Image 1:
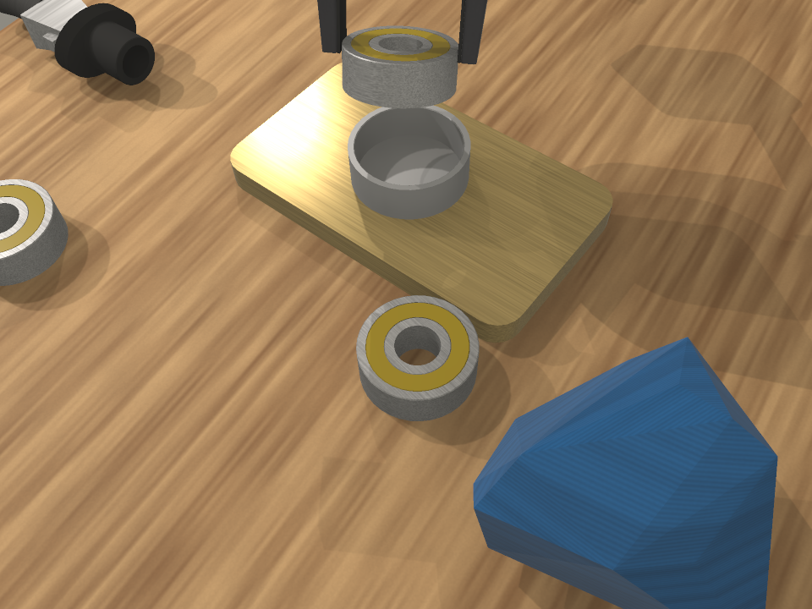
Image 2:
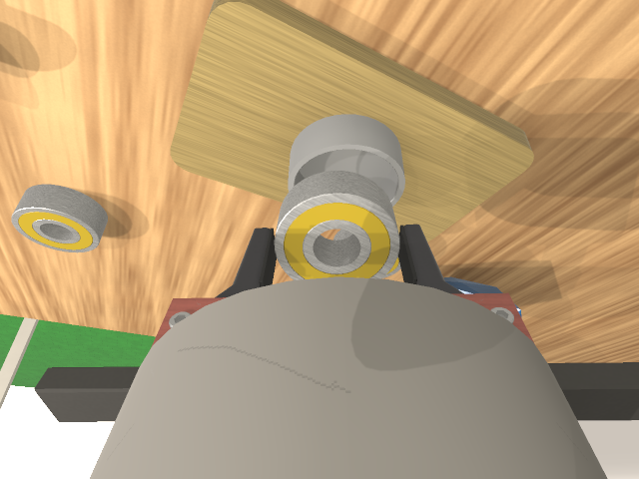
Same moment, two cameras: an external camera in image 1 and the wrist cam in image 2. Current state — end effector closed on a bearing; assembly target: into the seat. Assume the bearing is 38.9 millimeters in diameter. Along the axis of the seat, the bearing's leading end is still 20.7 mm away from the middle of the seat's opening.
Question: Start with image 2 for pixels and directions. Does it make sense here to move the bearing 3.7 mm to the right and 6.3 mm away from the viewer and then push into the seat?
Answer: No. Tilt the bearing's tail end 20 degrees away from the viewer, pivoting on its leading end. Then make that move, and guide it straight in.
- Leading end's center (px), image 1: x=399, y=86
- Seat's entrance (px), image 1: x=409, y=144
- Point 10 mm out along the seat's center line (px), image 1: x=408, y=123
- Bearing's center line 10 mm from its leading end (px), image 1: x=400, y=57
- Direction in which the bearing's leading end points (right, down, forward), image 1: [-0.03, 0.81, 0.59]
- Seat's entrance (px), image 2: x=346, y=188
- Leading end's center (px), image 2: x=336, y=222
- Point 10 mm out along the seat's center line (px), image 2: x=346, y=209
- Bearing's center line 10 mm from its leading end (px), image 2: x=336, y=240
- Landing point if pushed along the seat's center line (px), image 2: x=335, y=177
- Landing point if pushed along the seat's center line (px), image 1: x=401, y=131
